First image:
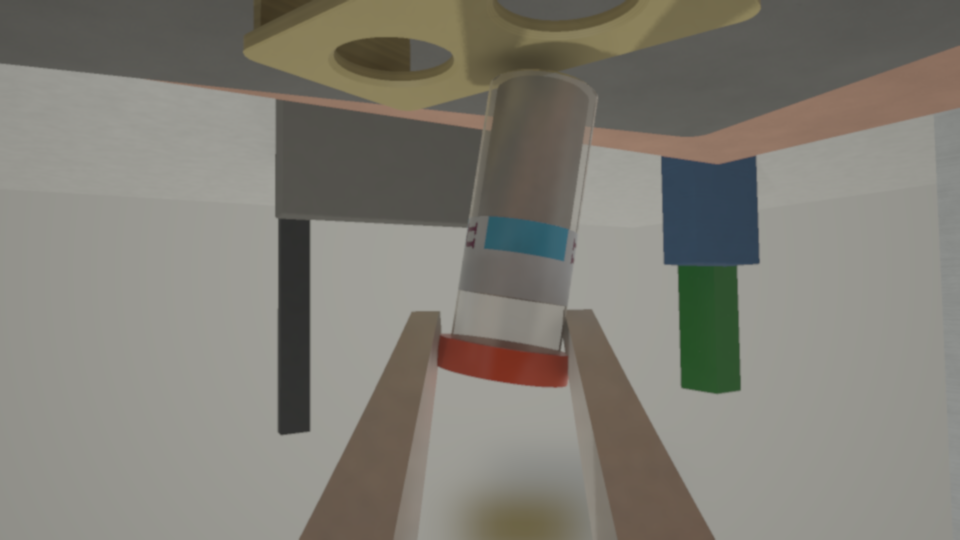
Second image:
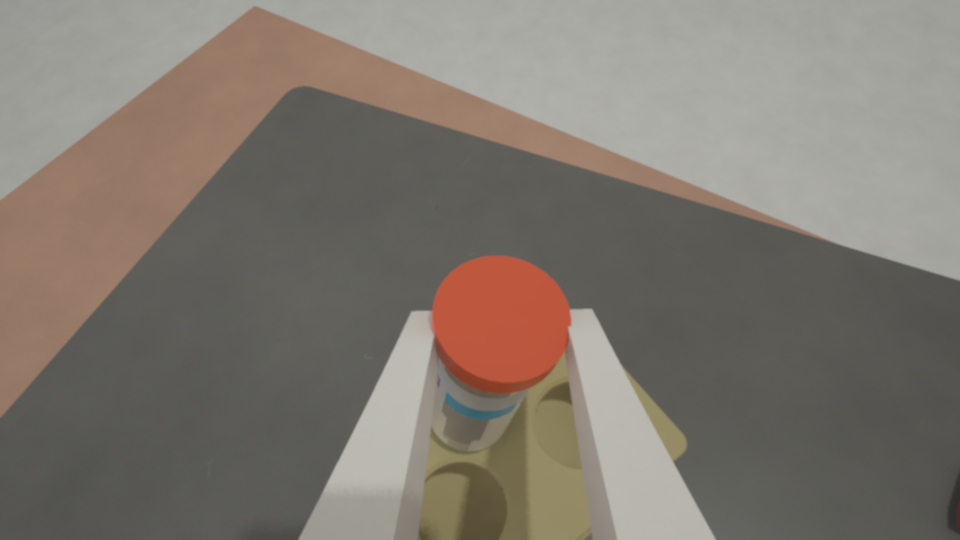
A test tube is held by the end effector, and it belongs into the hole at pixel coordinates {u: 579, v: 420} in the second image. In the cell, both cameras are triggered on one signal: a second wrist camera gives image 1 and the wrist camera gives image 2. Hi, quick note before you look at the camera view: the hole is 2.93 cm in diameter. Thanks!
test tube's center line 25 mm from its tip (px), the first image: [528, 188]
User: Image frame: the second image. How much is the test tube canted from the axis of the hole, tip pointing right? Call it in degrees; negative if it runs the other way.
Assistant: -10
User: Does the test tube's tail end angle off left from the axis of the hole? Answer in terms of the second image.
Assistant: no
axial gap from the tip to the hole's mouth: 6.5 mm
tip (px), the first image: [543, 89]
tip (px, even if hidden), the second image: [468, 410]
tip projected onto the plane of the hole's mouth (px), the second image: [469, 417]
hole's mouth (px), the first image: [394, 64]
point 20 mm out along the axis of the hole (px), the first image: [395, 145]
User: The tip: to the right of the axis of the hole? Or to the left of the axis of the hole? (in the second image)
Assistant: left
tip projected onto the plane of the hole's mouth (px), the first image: [543, 63]
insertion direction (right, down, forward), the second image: [0.04, 0.53, 0.85]
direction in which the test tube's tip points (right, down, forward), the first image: [0.15, -0.99, 0.05]
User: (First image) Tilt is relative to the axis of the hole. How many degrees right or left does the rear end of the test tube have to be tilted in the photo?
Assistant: 9° right.
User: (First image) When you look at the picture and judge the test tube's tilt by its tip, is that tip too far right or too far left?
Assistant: The tip is too far right.
